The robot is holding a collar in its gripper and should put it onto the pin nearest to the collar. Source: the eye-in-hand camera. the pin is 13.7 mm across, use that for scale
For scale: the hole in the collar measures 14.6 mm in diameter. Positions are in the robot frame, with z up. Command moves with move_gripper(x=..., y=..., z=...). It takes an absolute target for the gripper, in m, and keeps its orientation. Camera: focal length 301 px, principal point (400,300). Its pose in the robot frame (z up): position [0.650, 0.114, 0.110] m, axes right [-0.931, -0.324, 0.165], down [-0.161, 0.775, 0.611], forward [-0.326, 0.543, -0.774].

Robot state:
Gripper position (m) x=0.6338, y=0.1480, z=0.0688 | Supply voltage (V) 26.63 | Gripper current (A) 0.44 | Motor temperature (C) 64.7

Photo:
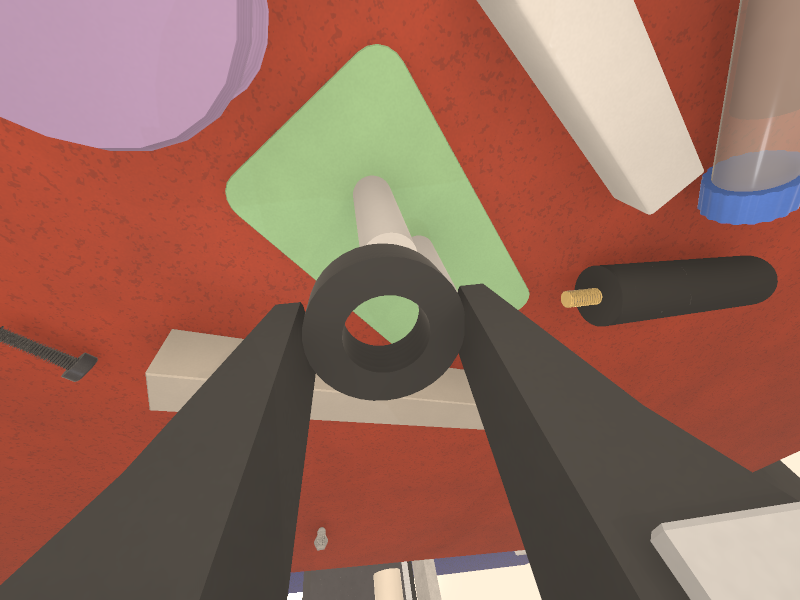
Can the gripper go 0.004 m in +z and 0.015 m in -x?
move_gripper(x=0.6188, y=0.1480, z=0.0728)
